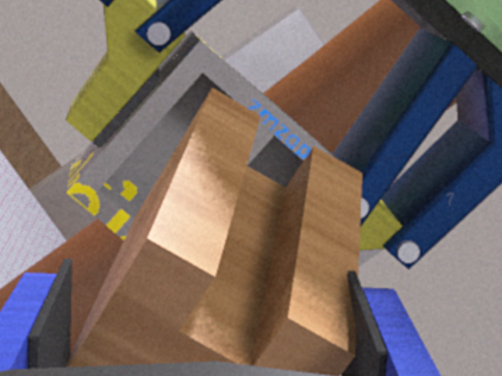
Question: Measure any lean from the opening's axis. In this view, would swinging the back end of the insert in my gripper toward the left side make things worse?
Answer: Yes

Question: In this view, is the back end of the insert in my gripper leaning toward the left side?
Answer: Yes

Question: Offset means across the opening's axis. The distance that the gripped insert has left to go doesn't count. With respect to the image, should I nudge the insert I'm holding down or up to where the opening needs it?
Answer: down

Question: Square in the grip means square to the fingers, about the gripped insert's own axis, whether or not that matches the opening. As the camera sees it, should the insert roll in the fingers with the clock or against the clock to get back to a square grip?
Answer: against the clock

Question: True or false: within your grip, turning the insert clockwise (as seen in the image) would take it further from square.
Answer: True

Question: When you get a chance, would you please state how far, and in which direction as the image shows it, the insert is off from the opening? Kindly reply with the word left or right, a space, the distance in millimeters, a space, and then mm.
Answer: right 3.5 mm

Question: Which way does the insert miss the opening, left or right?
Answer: right

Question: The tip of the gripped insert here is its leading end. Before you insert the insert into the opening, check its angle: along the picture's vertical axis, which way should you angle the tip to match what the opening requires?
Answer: Down

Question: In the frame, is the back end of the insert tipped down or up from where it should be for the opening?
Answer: down

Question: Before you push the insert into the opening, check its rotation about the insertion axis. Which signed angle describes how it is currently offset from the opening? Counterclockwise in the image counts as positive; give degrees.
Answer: +13°

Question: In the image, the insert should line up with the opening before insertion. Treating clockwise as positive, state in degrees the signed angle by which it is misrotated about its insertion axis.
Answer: -13°
